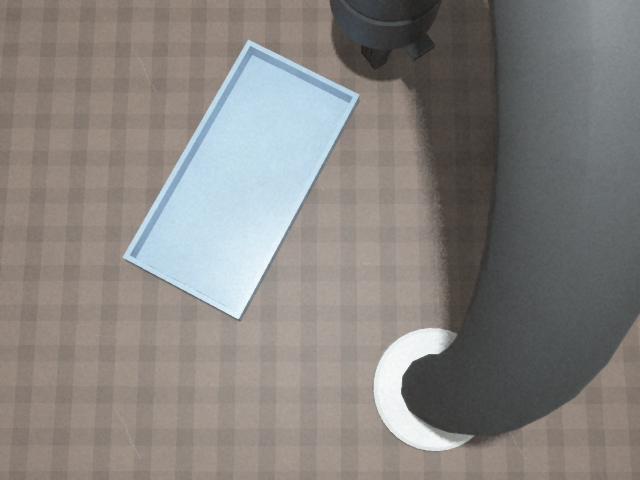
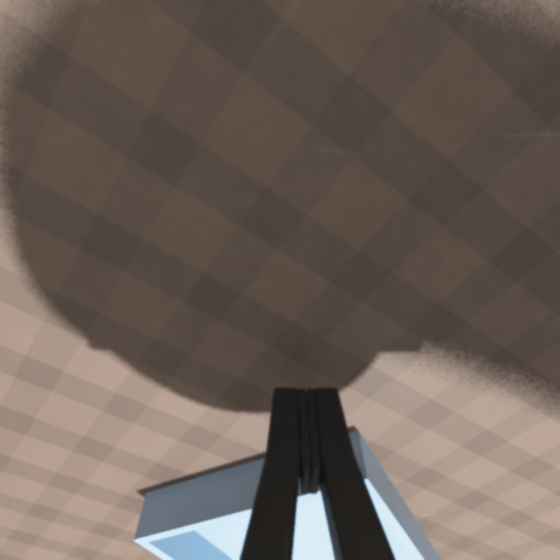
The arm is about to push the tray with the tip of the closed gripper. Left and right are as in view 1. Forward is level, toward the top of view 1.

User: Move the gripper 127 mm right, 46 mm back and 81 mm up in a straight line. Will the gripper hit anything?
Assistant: No.
